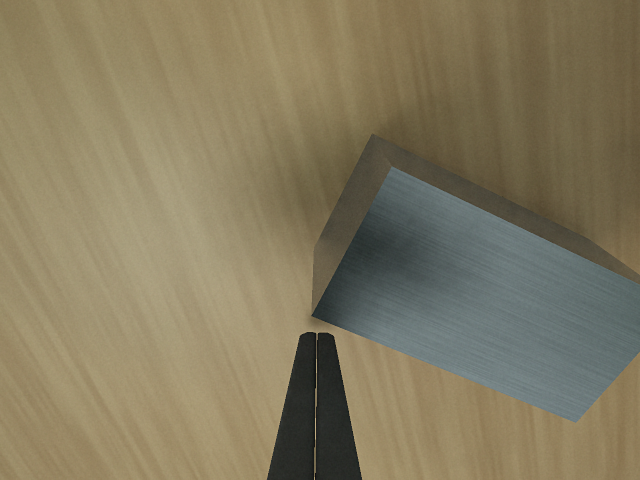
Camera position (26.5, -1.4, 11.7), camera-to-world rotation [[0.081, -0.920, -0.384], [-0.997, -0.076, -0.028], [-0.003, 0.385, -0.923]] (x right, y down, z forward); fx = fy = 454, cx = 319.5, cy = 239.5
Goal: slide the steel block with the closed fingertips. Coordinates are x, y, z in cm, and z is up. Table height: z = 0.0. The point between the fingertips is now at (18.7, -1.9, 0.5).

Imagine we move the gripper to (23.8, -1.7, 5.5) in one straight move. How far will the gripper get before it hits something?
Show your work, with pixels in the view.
Path of the gripper's tip: (316, 337) to (325, 244)
Height above the table: 0.5 cm to 5.5 cm
After 2.8 cm, a finger hits the steel block at (341, 327).
Answer: About 2.8 cm

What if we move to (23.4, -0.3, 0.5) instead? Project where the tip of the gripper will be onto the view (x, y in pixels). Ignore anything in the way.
(269, 177)
